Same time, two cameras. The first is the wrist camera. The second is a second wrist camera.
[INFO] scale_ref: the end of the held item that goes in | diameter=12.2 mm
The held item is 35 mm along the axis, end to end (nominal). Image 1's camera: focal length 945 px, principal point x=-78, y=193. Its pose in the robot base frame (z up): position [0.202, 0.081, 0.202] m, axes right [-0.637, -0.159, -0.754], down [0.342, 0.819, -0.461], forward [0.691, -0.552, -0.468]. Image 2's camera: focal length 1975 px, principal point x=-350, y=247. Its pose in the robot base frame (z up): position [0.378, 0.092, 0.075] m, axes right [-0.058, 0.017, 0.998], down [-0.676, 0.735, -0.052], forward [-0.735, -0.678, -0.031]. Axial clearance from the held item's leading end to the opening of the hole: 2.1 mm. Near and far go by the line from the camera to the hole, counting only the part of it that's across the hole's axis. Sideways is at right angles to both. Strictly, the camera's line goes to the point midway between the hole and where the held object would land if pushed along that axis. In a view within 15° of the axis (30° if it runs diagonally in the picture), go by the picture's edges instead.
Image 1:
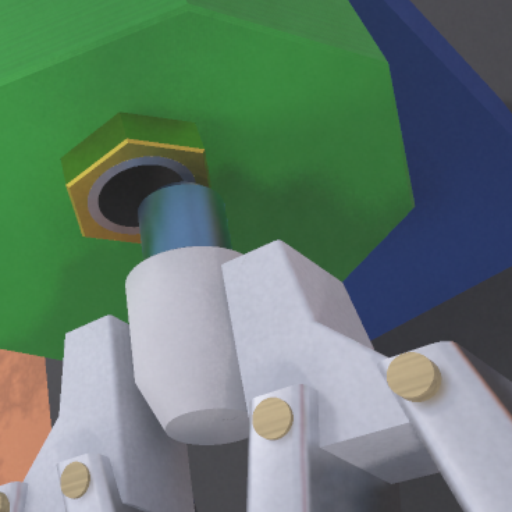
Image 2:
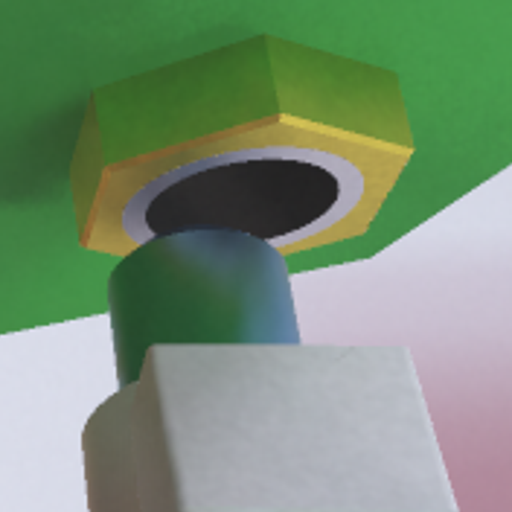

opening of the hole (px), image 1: x=141, y=196
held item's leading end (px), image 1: x=179, y=199
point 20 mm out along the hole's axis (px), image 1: x=170, y=300
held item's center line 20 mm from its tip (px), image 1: x=196, y=320
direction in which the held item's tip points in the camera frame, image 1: [0.04, -0.81, 0.59]
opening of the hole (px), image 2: x=241, y=204
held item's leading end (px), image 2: x=193, y=260
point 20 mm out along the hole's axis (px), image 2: x=293, y=480
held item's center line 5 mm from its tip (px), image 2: x=202, y=320
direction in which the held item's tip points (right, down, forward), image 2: [0.04, -0.81, 0.59]
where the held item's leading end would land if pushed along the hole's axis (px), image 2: x=188, y=234
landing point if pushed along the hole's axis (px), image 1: x=175, y=189
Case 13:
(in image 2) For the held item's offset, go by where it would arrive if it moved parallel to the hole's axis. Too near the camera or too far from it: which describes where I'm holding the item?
Too far from it.
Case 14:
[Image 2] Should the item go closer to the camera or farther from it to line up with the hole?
Closer
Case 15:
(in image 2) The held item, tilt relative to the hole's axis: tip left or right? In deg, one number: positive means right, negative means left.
1
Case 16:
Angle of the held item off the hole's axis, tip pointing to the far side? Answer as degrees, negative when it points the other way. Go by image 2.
11
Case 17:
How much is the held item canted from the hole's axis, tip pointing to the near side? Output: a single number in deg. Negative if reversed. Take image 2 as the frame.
-11
